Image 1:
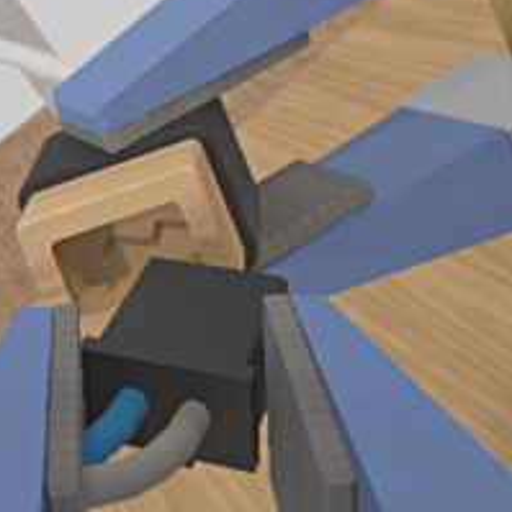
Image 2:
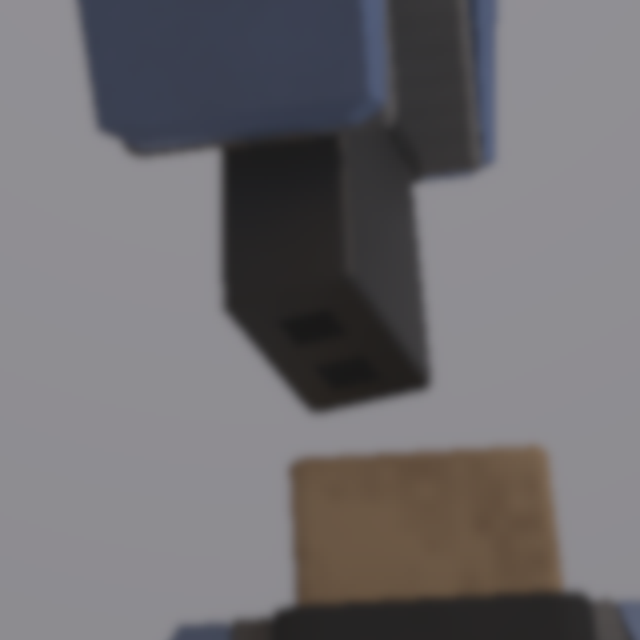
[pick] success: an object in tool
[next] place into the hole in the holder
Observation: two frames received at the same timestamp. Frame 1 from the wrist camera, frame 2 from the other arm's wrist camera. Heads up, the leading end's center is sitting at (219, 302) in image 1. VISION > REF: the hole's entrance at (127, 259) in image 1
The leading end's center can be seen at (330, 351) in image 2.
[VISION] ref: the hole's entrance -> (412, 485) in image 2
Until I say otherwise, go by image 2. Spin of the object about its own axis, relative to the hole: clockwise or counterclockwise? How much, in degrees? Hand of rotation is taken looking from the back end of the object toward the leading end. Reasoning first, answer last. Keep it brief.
Across its leading end, its midline runs from (265, 365) to (396, 335)
Matched to the hole, that would run from (260, 354) to (400, 347)
So it's rolled about 20° clockwise
Answer: Clockwise, 20 degrees

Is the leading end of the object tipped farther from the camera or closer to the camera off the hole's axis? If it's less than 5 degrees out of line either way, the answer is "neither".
Closer

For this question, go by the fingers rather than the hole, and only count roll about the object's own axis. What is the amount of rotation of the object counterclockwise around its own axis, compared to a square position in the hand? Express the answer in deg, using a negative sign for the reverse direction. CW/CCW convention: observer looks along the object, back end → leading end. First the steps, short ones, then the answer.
Across its leading end, its midline runs from (265, 365) to (396, 335)
Square in the fingers, that would run from (266, 366) to (396, 335)
So it's rolled about 2° counterclockwise
Answer: 2

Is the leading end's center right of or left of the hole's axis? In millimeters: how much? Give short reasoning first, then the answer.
Leading end at (330, 351), hole at (412, 485)
Gap along the axis ≈ 6.3 mm
Pushed straight in, it lands at (336, 459)
Its miss has a component of 73.2 px left
Scale that way ≈ 16.47 px/mm
Offset = 73.2 / 16.47 = 4.4 mm
Answer: Left, 4.4 mm

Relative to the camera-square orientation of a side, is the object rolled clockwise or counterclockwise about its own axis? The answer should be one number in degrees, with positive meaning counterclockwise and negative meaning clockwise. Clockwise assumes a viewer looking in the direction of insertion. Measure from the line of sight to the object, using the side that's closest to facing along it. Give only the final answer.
-19

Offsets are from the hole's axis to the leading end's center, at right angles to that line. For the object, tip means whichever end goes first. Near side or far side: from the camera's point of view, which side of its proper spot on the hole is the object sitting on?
Near side

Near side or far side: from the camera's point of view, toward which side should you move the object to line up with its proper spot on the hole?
Far side
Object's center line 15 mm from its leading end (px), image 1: (173, 392)
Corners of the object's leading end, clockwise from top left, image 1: (148, 253), (288, 275), (292, 353), (153, 328)
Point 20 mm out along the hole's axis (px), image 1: (102, 358)
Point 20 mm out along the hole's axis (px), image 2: (387, 176)
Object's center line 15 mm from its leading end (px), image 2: (318, 142)
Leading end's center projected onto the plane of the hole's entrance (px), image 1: (221, 273)
